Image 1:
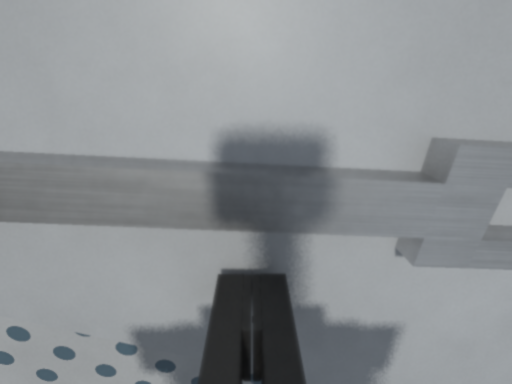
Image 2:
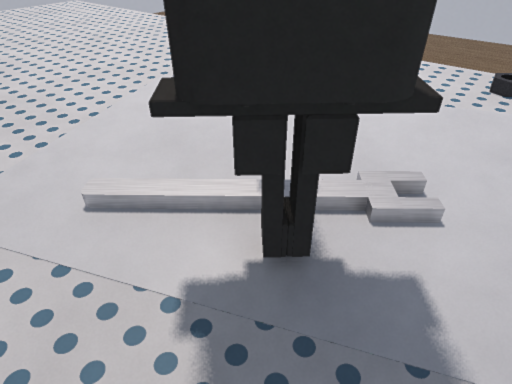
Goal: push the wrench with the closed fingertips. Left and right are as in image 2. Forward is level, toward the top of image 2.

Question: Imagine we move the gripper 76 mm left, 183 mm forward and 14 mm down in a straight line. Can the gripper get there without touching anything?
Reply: No.
